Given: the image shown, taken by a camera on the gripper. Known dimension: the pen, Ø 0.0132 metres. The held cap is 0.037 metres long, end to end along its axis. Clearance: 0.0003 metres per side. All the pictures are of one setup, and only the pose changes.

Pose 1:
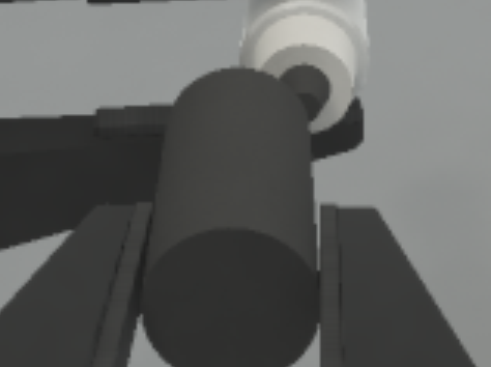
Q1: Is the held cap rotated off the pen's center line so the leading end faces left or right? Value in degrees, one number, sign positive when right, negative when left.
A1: -2
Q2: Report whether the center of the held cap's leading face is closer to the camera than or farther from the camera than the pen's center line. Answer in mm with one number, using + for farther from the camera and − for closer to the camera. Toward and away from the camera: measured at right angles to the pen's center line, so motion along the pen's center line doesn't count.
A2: +3

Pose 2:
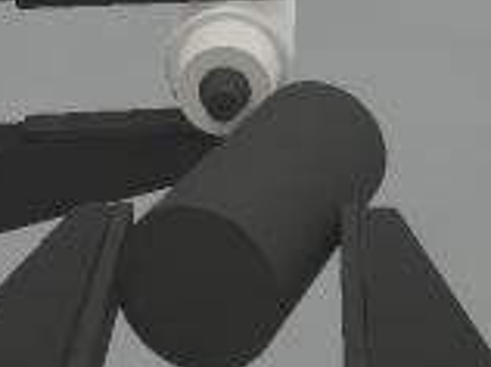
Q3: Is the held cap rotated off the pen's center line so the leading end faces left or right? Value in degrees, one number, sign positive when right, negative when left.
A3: +18
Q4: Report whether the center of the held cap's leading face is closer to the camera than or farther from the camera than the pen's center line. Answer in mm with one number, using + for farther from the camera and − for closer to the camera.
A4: +2
